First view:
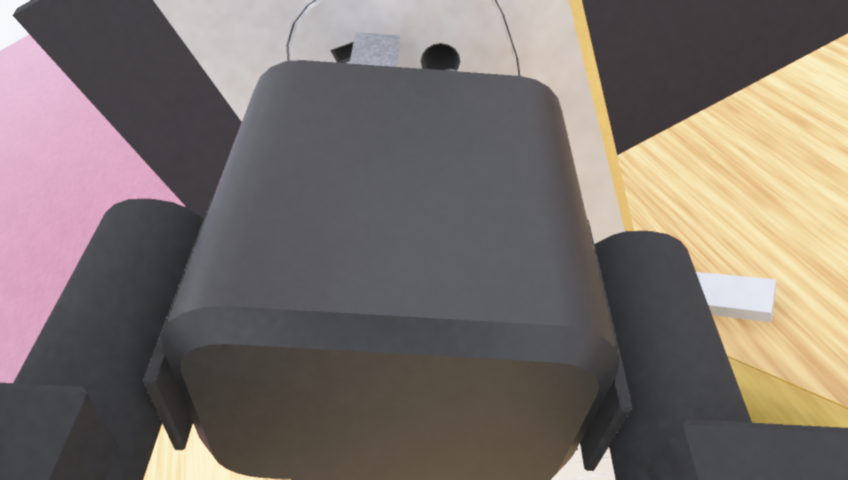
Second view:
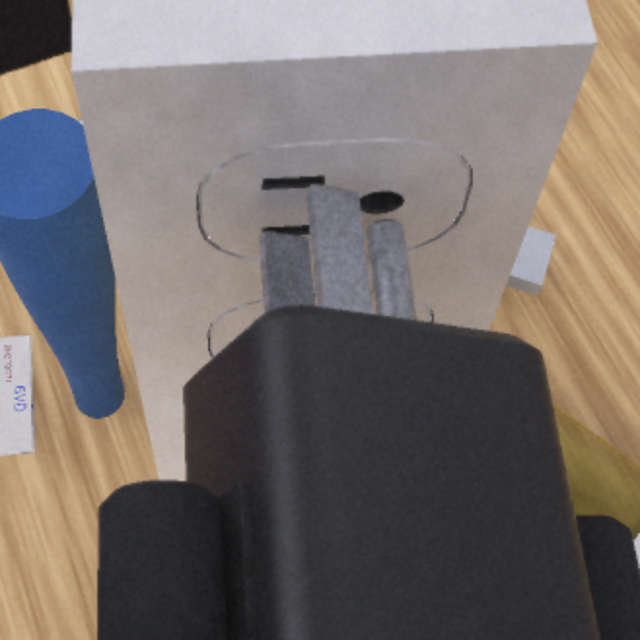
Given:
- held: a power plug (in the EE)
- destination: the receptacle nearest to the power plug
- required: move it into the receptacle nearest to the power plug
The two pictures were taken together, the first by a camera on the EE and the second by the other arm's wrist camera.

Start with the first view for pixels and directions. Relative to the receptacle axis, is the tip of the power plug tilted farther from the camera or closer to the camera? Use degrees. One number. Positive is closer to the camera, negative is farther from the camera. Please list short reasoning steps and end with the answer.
If it were straight, the power plug would be seen about 32° from end-on
It's seen about 32° from end-on
Its tail end leans 32 - 32 = 0°
=> 0

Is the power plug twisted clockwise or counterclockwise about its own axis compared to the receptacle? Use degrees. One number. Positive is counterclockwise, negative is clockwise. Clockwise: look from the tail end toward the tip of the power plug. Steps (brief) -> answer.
Across its tip, its midline runs from [356, 74] to [464, 82]
Matched to the receptacle, that would run from [362, 95] to [462, 60]
So it's rolled about 26° clockwise
=> -26

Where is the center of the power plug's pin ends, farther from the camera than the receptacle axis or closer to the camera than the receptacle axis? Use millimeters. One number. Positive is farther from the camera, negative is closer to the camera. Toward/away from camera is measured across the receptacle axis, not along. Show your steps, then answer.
The first view: tip at [411, 78], receptacle at [404, 73]
The second view: tip at [343, 218], receptacle at [333, 205]
Let g be the gap along the axis, d the offset away from the first view's camera, and s the offset to the right in the first view
s ≈ 1.0 mm
In the first view it looks 0.6 mm out along the axis: 0.52 g + 0.85 d - 0.01 s = 0.6
In the second view it looks 1.8 mm out along the axis: 0.89 g + 0.39 d + 0.25 s = 1.8
Solving: g = 1.9 mm, d = -0.5 mm
=> -0.5

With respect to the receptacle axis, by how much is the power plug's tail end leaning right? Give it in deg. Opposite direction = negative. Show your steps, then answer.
Tip at [411, 78]
50 mm back along its center line: [393, 359]
If it were straight, that would be at [393, 359]
The difference has a component of 0.0 px right
At about 10.41 px/mm, that's 0.0 / 10.41 = 0.0 mm
Its tail end leans asin(0.0 / 50) = 0° that way
=> 0

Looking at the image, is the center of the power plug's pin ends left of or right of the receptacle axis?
Right

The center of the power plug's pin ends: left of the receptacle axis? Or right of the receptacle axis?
Right
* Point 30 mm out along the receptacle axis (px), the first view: [394, 206]
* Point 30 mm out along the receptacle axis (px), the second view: [359, 443]
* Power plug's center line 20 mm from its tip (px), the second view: [361, 373]
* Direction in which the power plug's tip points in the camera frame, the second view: [-0.06, -0.82, 0.57]
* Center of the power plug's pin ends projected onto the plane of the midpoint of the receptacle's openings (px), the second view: [342, 205]
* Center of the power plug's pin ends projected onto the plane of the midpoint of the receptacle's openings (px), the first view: [411, 71]
